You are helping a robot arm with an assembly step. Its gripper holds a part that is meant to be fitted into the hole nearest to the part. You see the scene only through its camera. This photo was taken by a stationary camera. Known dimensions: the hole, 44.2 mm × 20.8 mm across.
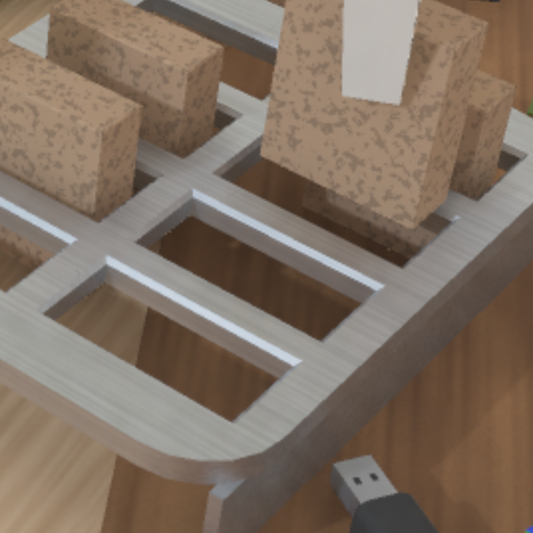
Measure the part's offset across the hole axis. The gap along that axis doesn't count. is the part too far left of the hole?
no

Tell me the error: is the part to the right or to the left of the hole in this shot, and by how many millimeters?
To the right, 3 millimeters

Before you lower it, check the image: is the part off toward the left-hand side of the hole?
No

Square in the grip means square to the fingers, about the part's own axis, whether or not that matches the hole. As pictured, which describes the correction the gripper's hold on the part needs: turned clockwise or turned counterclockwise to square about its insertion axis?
It needs to be turned counterclockwise.

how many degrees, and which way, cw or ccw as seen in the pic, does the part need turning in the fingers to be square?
22.6° ccw

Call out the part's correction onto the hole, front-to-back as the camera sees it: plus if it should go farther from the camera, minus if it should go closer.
-6 mm

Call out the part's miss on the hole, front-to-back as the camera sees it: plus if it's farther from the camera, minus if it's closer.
+6 mm

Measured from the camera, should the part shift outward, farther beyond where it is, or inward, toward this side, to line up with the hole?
Inward
